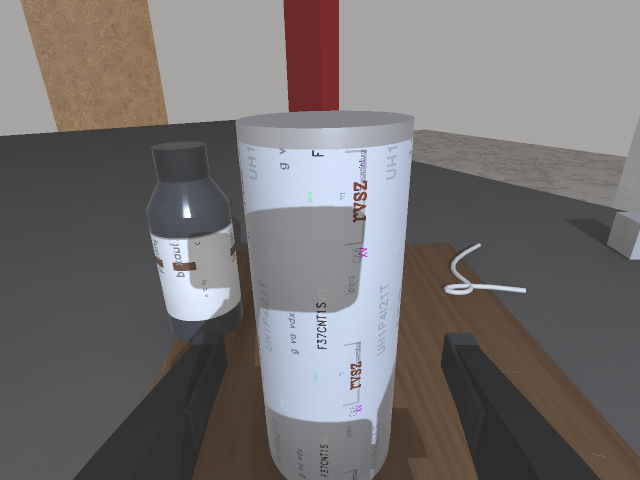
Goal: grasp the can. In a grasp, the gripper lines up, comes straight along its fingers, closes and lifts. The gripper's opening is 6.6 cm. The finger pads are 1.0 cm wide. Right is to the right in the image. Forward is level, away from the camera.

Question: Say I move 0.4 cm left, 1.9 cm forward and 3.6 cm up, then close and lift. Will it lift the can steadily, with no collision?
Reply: Yes

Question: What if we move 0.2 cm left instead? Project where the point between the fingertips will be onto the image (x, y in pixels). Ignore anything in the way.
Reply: (326, 349)

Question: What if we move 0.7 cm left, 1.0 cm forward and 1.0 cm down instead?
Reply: (311, 352)

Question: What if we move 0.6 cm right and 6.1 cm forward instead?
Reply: (342, 260)

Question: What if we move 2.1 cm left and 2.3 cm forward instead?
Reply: (272, 308)
